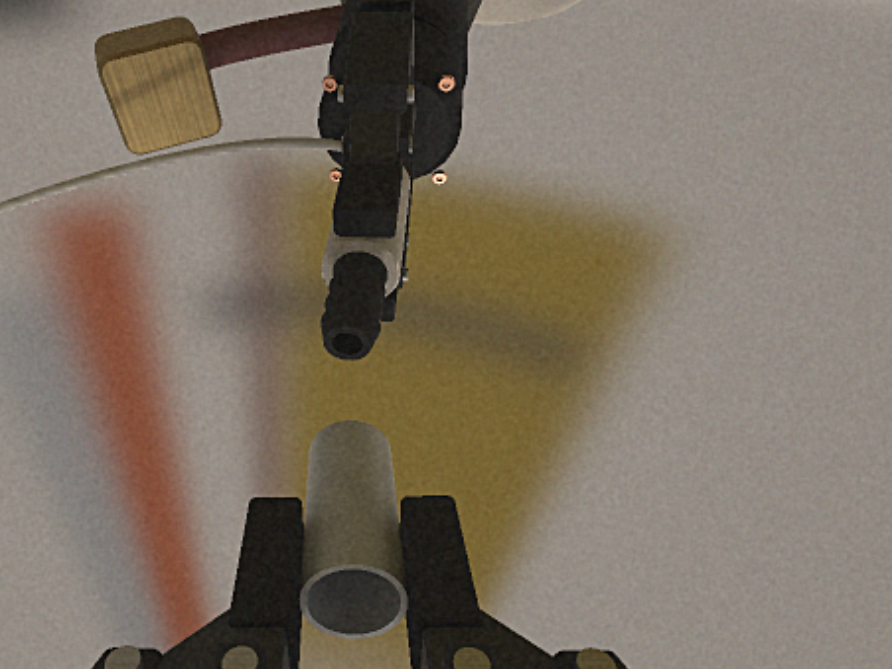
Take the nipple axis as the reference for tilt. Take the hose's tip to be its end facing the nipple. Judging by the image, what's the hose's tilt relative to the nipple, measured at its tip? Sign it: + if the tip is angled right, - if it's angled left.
-6°
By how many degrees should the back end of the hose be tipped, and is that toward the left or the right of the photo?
6°, toward the left.
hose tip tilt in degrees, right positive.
-6
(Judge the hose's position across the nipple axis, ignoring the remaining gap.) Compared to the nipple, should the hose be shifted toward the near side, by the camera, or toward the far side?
Toward the near side, 4.2 mm.
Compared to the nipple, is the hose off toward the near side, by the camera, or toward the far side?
Toward the far side, 4.2 mm.
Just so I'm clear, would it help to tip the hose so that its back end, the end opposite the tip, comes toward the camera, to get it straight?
No
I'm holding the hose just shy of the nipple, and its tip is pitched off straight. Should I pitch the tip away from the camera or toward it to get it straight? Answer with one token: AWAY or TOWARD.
TOWARD
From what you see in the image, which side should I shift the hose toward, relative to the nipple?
The left
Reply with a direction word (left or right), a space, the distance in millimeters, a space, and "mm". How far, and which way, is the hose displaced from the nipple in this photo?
right 4.5 mm
